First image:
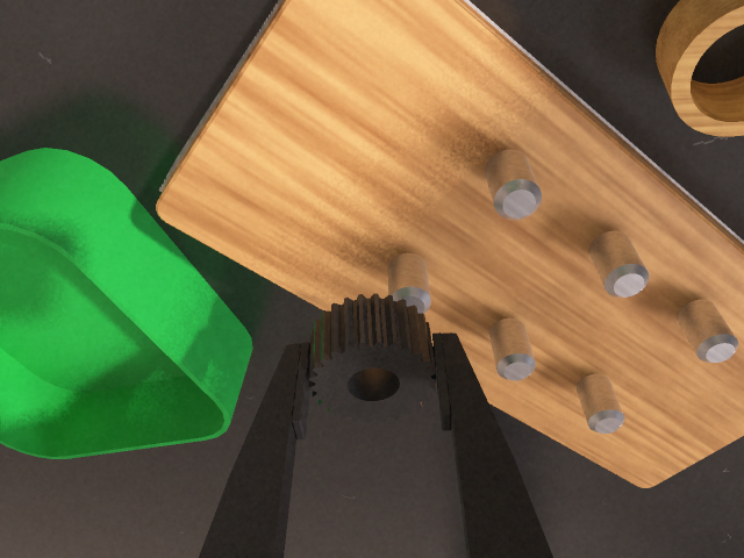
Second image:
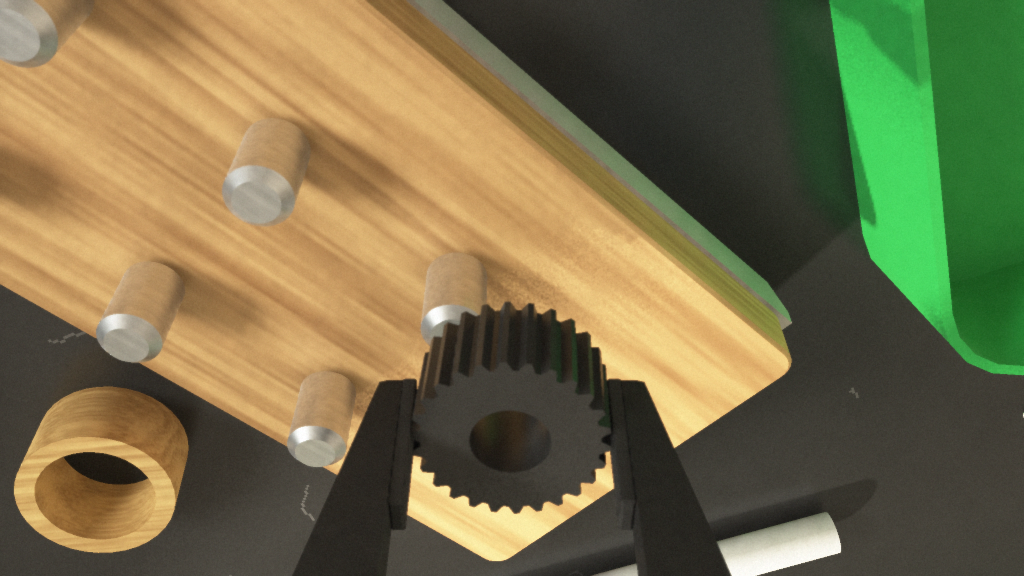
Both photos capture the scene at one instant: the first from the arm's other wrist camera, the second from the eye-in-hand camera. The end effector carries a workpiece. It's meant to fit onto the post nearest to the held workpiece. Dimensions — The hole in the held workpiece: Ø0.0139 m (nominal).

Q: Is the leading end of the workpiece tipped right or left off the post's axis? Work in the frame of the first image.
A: left
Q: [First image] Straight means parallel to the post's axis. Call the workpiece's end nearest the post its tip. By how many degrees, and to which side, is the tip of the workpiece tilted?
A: 2° to the left
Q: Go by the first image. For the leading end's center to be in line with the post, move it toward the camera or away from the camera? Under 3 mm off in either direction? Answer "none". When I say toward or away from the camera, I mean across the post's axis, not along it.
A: none
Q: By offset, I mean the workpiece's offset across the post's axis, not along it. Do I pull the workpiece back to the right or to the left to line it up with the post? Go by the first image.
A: right
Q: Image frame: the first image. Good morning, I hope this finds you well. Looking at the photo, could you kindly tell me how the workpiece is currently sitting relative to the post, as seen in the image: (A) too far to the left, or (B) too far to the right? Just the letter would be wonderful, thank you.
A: A
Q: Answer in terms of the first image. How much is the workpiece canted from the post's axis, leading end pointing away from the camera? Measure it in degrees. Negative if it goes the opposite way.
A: -5
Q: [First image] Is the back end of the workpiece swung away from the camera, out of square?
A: Yes
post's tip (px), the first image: (410, 307)
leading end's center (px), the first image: (370, 336)
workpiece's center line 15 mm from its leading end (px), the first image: (373, 378)
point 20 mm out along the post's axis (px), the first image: (413, 355)
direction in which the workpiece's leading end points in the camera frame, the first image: [-0.04, -0.67, 0.74]
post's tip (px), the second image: (452, 336)
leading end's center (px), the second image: (513, 378)
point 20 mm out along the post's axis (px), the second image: (447, 410)
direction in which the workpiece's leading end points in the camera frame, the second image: [0.04, -0.55, 0.84]
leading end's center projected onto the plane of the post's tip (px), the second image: (513, 337)
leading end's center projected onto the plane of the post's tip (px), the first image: (370, 310)
